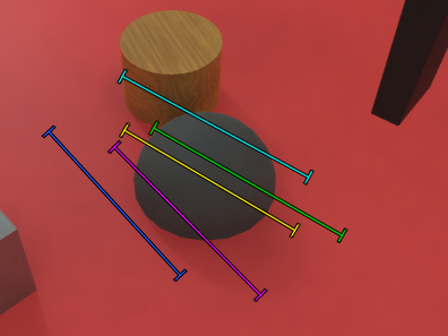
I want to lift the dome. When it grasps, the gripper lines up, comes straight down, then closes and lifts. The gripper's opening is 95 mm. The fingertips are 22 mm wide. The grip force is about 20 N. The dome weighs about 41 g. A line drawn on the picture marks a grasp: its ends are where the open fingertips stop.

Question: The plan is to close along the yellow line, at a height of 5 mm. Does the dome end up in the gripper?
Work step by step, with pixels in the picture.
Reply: Open fingertips: (124, 130) and (294, 230)
Way in: clear.
The fingers overlap it by 27 mm from their tips.
Width at the pads: 63 mm
Once gripped, the pads press on it about 15° from head-on.
Weight: about 41 g
Center of mass: (205, 164), 1 mm horizontally from the middle of where it's gripped
The pads can hold that.
Answer: Yes
